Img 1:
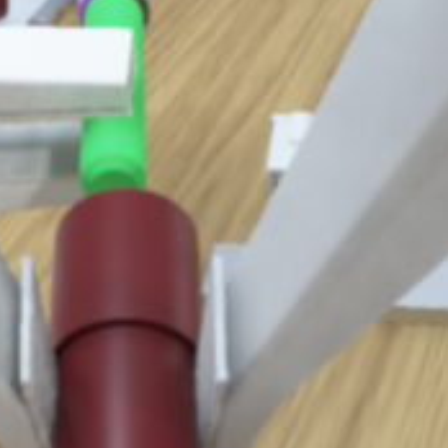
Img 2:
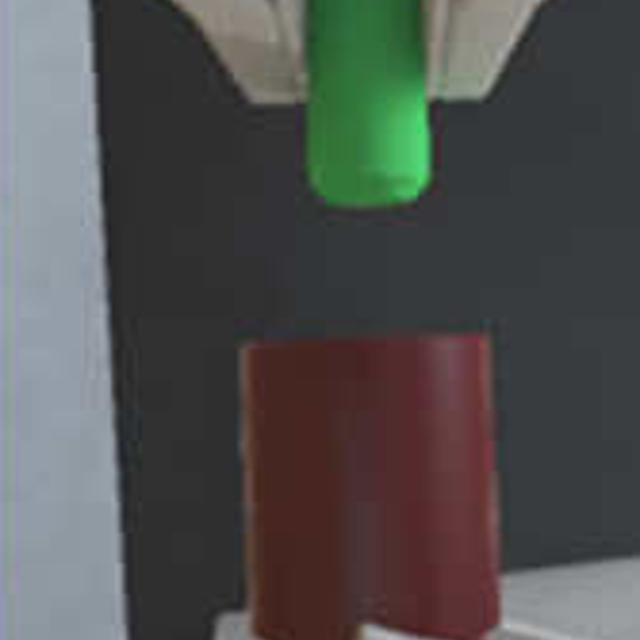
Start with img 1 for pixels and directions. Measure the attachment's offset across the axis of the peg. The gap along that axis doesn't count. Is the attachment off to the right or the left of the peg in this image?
The right
